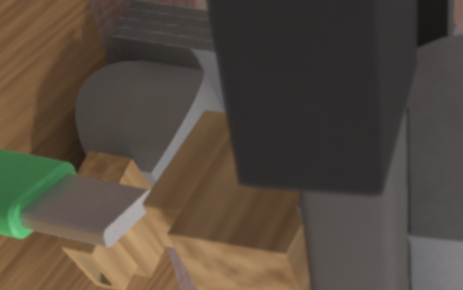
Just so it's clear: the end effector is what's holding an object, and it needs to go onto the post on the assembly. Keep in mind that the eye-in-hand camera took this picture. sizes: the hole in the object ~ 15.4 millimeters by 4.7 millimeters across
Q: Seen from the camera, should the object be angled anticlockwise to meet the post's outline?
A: No
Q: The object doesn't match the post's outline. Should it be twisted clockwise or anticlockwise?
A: clockwise
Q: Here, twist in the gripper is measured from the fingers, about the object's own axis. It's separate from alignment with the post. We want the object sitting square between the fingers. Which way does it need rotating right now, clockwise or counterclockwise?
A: It needs rotating clockwise, by 10.0°.
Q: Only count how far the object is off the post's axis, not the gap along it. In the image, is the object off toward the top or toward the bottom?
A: Top
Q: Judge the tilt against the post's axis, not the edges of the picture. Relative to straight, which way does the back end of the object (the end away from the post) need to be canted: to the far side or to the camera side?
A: Far side
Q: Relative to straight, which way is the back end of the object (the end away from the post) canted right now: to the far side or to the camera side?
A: Camera side
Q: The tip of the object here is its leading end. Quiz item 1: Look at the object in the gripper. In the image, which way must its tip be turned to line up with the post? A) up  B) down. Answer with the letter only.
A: A
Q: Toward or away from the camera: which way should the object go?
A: Away from the camera
